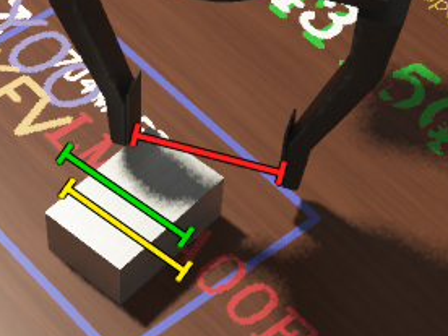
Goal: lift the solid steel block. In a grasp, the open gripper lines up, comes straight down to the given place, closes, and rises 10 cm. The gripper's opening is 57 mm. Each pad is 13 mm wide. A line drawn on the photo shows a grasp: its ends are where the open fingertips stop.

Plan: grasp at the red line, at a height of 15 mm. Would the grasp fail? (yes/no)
yes
